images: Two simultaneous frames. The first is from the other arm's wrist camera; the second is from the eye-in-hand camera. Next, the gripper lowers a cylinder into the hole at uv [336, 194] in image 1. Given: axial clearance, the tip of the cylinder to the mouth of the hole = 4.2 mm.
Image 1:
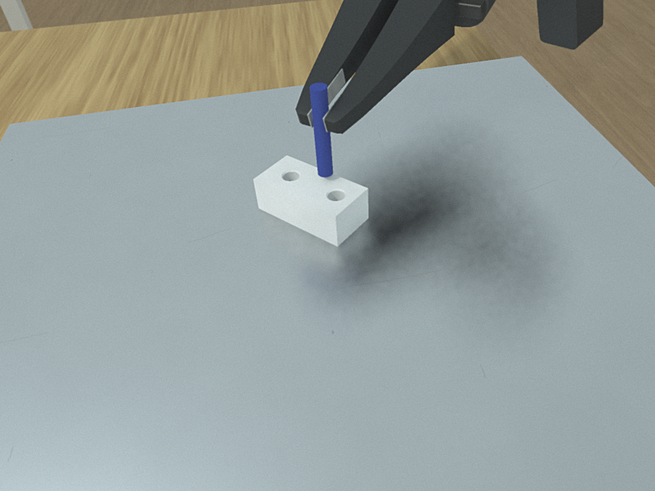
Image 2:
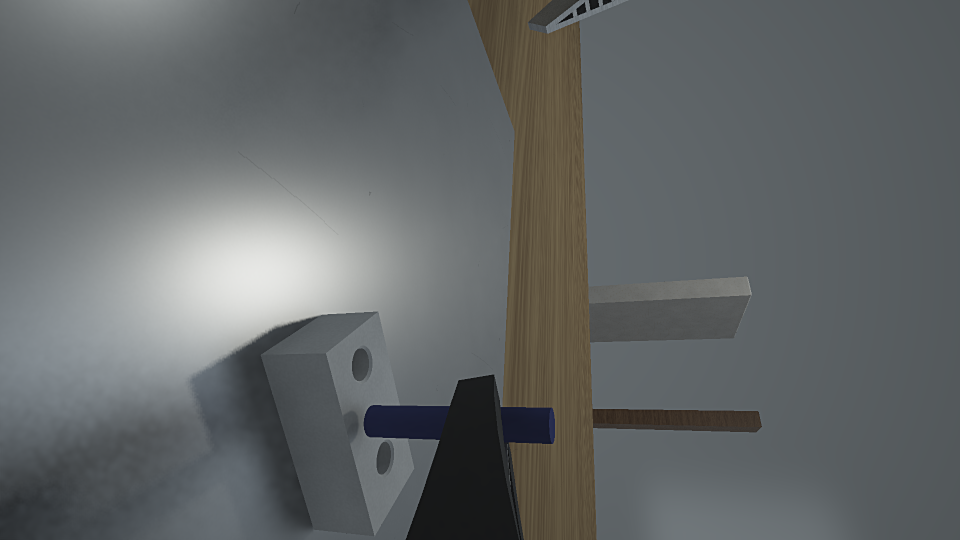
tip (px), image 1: [325, 172]
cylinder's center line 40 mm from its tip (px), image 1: [319, 105]
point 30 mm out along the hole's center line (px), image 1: [332, 145]
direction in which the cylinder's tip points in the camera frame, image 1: [0.06, 0.73, 0.68]
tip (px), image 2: [372, 421]
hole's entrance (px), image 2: [362, 364]
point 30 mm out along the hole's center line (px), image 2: [461, 363]
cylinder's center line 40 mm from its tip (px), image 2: [513, 424]
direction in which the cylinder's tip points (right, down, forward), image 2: [-0.95, 0.08, 0.30]
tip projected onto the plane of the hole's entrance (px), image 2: [358, 420]
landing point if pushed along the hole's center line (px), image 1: [325, 179]
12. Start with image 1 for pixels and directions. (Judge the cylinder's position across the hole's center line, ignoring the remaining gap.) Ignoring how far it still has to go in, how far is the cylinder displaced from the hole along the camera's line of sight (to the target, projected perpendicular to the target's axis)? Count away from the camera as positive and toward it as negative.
+14.4 mm
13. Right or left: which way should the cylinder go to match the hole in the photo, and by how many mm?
Right, 4.8 mm
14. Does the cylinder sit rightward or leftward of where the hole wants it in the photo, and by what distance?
Leftward, 4.8 mm
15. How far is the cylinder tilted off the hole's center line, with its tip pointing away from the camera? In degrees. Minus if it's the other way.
0.0
